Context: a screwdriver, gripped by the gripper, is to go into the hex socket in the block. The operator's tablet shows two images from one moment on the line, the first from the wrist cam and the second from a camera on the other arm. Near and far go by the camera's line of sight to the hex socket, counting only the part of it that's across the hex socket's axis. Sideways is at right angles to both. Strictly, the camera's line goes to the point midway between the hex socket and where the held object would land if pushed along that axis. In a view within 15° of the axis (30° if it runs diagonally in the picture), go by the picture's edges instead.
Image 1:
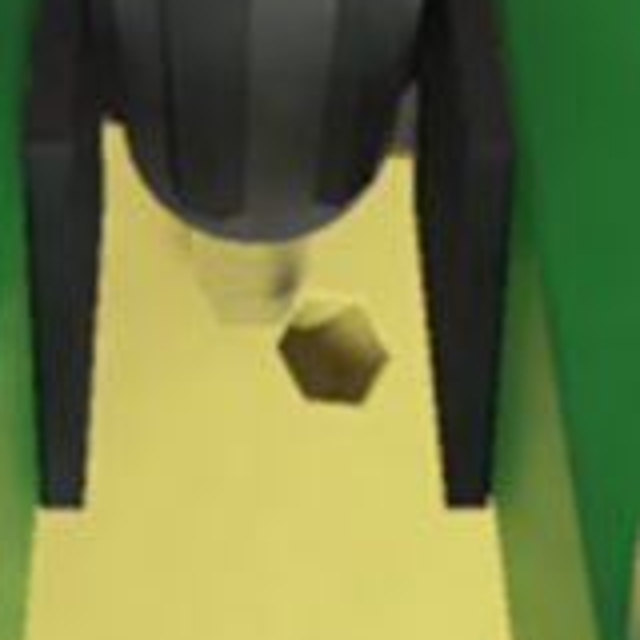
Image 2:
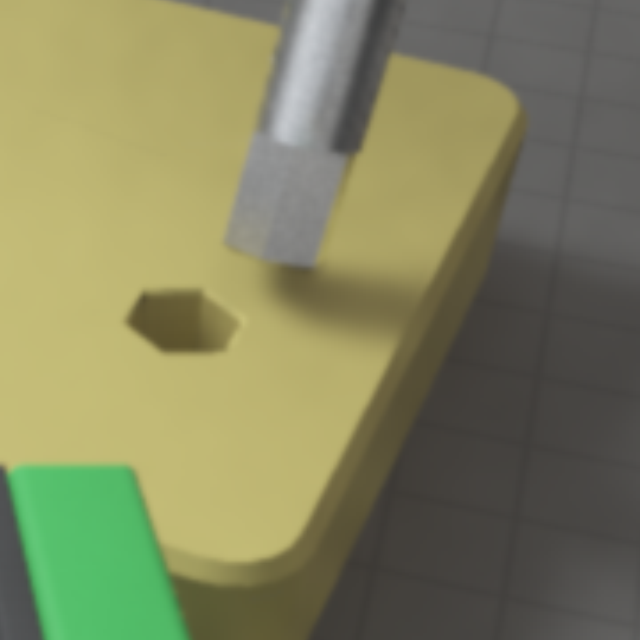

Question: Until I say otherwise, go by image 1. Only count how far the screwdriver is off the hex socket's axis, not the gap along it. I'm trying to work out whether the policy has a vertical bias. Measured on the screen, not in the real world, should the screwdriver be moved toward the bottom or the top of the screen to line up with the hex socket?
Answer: Bottom
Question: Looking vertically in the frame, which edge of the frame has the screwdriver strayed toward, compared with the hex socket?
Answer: The top edge
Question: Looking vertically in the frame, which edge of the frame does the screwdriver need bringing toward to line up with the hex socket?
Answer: The bottom edge
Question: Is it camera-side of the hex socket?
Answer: Yes.
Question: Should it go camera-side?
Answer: No.
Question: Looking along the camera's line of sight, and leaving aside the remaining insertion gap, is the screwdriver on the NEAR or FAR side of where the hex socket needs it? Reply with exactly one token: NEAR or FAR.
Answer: NEAR
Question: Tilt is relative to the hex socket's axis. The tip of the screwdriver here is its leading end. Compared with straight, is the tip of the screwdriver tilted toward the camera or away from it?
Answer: The tip is tilted 18° away from the camera.
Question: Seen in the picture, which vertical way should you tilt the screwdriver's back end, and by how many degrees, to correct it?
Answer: Down, 11°
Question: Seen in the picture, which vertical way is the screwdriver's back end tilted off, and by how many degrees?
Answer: Up, 11°
